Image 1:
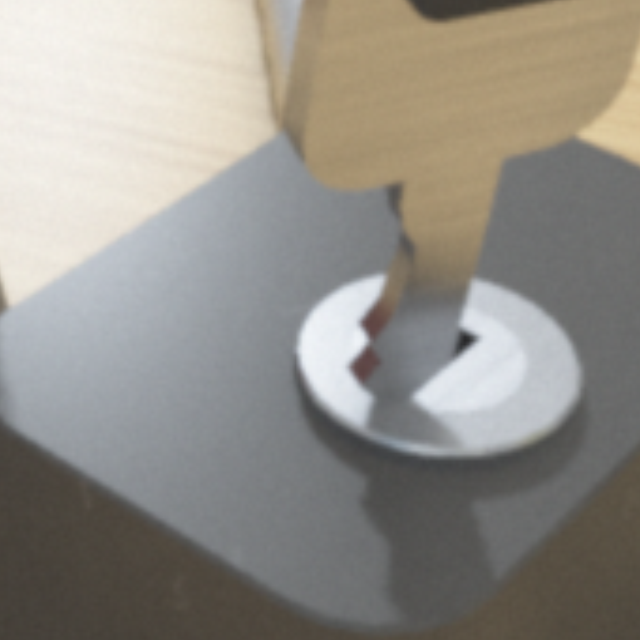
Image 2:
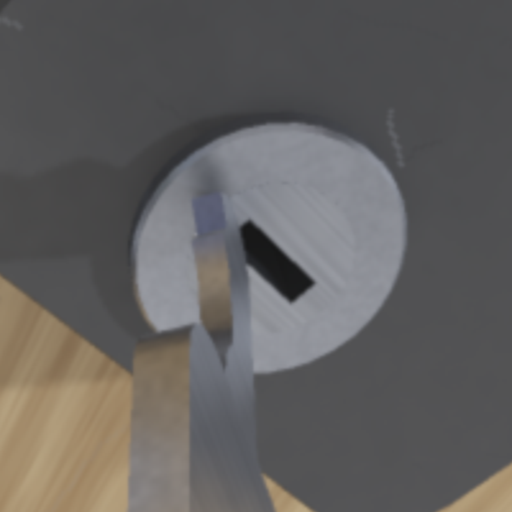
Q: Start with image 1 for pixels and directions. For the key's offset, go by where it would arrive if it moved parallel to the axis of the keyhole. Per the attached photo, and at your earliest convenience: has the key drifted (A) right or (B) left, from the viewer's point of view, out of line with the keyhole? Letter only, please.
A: B
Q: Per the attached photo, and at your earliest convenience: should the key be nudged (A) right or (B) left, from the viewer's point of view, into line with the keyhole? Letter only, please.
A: A
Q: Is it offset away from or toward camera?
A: Toward
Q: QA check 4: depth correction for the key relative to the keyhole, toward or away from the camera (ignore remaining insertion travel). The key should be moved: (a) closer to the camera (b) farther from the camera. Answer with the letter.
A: b
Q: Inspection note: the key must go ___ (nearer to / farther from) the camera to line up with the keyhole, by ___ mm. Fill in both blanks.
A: Farther from, 6 mm
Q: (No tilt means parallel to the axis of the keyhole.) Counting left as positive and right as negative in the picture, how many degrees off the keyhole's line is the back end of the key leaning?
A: -5°
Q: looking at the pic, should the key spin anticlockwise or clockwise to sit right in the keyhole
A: anticlockwise
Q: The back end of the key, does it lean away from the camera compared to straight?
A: No
